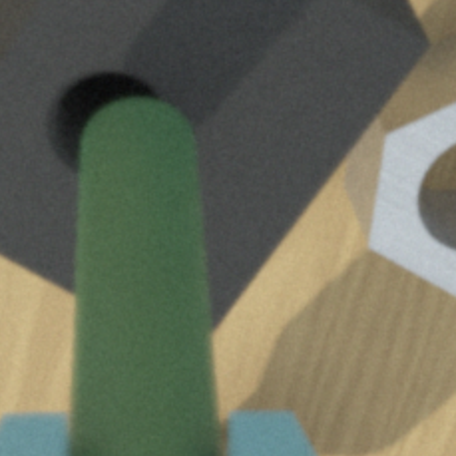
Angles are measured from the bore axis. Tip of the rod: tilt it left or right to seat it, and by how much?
Right by 2°
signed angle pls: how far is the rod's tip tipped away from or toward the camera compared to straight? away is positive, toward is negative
-6°
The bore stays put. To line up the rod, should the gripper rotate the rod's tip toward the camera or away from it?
Rotate the tip 6° away from the camera.
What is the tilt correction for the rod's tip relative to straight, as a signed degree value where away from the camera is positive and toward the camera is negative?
+6°
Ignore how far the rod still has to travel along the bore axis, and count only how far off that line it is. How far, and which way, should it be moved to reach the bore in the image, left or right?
3.2 mm left
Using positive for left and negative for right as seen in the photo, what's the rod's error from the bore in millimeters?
-3.2 mm
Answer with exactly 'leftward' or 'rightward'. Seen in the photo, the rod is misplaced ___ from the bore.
rightward
